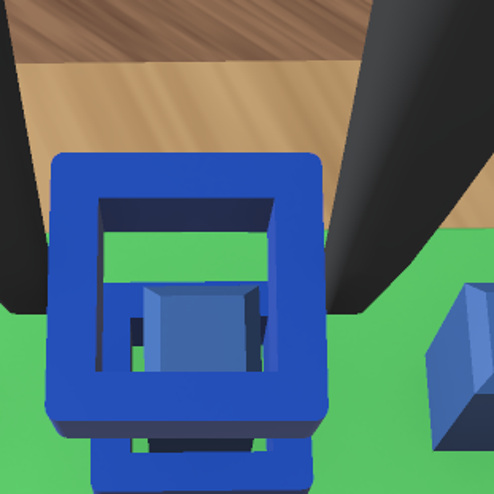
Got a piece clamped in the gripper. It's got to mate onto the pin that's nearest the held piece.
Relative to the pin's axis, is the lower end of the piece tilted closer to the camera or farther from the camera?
farther
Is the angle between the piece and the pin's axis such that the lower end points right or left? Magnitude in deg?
0°
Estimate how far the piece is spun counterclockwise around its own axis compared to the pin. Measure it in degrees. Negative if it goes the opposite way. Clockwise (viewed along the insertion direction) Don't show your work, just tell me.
-1
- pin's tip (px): x=202, y=335
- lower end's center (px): x=185, y=311
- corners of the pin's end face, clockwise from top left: x=160, y=295, x=244, y=295, x=246, y=375, x=160, y=376
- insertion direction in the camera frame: [0.00, 0.35, 0.94]
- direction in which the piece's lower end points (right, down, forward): [0.00, 0.25, 0.97]
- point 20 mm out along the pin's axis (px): x=206, y=275
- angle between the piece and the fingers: 11°
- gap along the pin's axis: 8.8 mm
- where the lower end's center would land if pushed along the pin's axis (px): x=185, y=336
